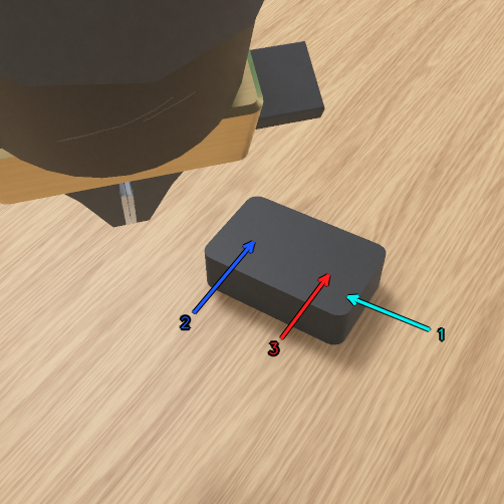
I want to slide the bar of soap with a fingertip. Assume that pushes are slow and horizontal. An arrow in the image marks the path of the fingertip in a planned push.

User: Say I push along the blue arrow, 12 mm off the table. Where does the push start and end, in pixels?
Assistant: From [194, 312] to [252, 242]

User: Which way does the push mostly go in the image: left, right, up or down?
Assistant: up

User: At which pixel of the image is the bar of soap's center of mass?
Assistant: [293, 266]

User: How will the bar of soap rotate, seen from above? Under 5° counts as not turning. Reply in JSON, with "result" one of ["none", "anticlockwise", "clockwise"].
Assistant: {"result": "clockwise"}
